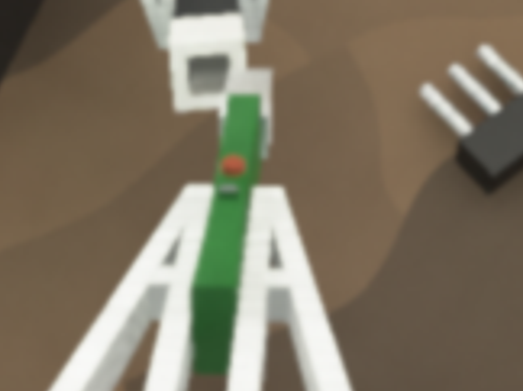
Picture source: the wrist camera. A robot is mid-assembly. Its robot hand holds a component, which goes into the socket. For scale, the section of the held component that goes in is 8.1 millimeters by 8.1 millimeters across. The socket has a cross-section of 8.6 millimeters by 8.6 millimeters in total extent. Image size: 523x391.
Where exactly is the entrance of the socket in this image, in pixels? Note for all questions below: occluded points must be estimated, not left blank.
[209, 75]
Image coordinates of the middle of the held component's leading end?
[251, 87]
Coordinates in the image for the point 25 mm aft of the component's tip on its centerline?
[240, 158]
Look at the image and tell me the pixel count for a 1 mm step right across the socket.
5.1
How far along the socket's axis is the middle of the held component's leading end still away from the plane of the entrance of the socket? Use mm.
8.4 mm
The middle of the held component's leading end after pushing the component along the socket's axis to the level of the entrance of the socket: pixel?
[249, 72]
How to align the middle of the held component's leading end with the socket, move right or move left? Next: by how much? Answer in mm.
7.9 mm left
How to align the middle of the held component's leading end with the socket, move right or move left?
Left
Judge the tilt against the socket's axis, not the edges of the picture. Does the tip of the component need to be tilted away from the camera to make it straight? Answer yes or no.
yes
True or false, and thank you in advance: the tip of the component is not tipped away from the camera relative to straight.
True
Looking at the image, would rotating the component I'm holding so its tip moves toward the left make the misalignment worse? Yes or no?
No
